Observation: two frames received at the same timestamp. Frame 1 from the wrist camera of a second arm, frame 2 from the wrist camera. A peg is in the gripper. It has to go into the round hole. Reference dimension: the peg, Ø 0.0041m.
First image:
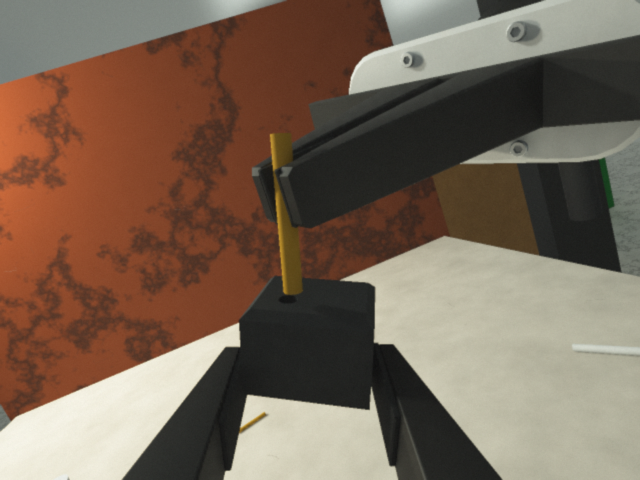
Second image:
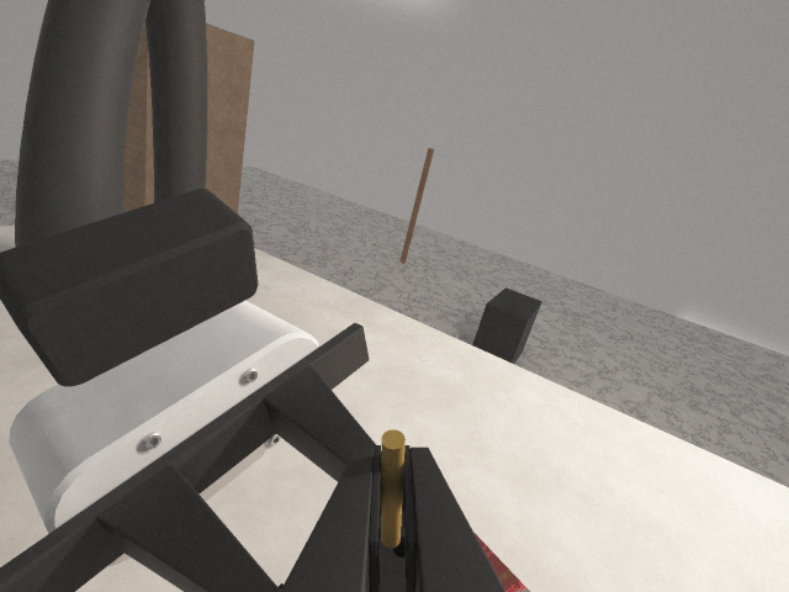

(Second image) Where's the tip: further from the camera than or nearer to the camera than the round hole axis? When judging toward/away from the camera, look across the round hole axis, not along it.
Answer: Further
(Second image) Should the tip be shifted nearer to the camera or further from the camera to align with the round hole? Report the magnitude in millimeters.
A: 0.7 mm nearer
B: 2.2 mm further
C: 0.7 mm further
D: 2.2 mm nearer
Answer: A
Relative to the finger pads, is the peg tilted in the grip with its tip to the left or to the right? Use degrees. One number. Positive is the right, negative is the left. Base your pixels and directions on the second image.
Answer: -1
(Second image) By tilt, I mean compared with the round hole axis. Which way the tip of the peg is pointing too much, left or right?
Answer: It points too much to the left.
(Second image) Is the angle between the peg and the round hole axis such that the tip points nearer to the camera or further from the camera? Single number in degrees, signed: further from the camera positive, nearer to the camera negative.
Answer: 0
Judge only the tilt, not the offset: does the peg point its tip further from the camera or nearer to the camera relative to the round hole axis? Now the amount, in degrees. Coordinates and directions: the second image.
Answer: 0°
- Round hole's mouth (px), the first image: (288, 299)
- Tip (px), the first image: (293, 291)
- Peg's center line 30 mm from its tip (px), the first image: (281, 145)
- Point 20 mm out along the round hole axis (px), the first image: (287, 209)
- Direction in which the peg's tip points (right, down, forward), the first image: [0.06, 0.97, 0.22]
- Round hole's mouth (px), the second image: (402, 546)
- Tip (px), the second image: (390, 538)
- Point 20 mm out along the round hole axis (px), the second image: (395, 493)
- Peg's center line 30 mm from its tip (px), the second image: (393, 447)
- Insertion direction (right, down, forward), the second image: [0.07, 0.82, 0.57]
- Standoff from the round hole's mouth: 2.8 mm
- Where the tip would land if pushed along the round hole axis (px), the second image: (391, 545)
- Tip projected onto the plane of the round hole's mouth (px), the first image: (293, 303)
